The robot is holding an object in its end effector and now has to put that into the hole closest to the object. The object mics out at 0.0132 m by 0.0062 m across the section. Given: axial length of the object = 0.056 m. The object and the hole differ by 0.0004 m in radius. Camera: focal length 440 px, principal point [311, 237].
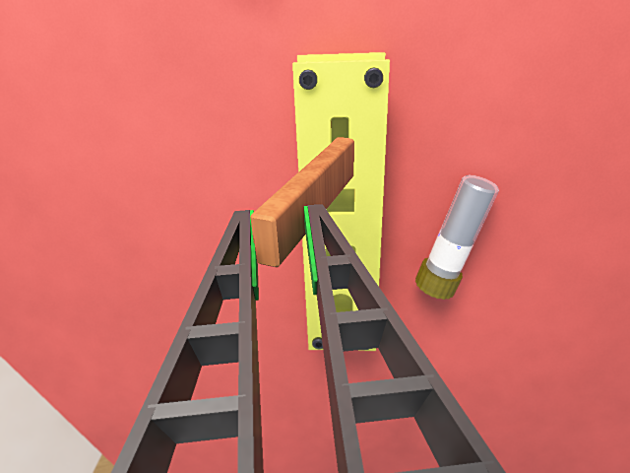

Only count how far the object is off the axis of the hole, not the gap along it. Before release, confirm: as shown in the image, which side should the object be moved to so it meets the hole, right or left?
Left
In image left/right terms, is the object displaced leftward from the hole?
No
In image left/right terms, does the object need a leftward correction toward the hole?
Yes
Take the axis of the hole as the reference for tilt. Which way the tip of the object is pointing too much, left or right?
It points too much to the right.
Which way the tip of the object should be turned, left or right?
It should be turned to the left.
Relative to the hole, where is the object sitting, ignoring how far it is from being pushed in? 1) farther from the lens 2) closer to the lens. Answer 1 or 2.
2
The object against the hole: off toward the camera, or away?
toward the camera
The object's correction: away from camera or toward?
Away from the camera.
